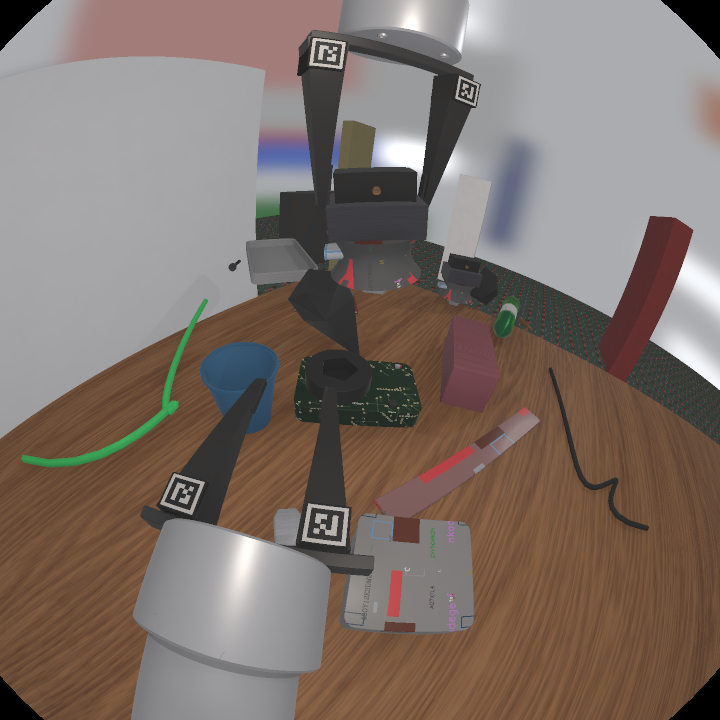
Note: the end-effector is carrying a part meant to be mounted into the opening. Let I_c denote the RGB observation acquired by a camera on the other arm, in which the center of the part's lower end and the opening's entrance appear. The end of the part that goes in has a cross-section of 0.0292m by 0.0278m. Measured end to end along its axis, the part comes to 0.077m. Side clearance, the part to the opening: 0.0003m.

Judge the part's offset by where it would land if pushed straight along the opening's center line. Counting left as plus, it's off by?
-19.2 mm
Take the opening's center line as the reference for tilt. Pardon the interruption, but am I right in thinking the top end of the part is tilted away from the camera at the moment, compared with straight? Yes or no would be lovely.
No
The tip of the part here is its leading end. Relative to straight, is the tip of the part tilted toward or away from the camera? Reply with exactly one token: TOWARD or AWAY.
AWAY
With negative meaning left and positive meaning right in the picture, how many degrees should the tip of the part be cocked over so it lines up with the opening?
-9°
